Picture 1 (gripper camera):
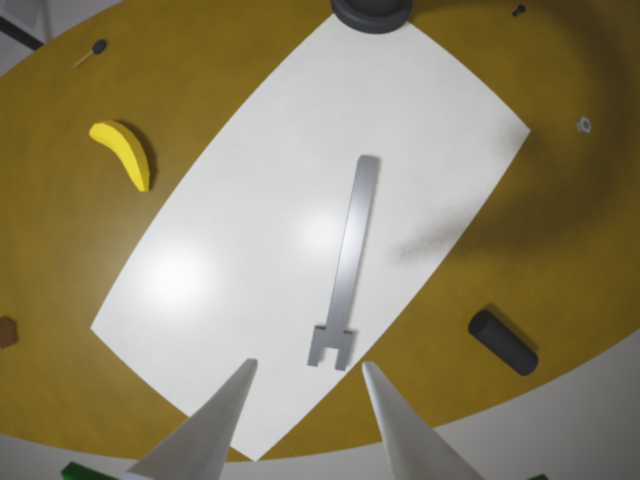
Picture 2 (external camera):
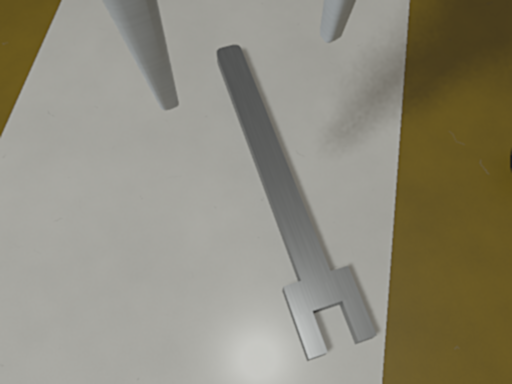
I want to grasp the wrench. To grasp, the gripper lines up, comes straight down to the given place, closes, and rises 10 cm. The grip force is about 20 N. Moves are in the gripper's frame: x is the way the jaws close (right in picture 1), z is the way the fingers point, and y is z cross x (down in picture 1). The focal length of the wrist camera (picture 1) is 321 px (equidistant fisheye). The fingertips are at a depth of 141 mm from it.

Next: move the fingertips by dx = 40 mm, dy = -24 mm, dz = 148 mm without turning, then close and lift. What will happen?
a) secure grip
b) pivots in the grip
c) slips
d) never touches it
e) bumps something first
d
